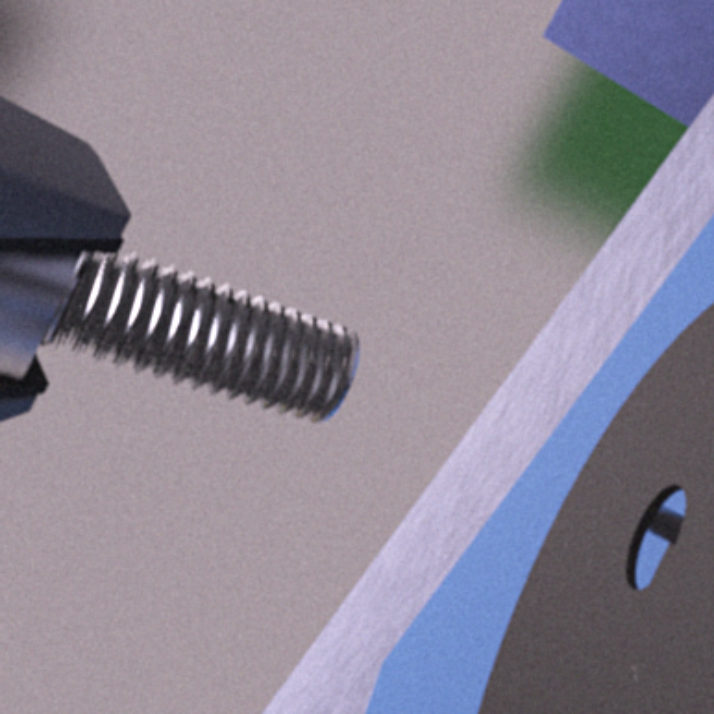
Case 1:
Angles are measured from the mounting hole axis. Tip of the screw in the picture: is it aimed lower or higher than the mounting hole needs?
higher

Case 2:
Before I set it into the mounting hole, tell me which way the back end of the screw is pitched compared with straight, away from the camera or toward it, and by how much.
Toward the camera by 20°

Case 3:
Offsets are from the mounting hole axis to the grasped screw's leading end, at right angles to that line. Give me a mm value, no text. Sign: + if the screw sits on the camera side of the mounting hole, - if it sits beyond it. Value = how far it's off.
-5.6
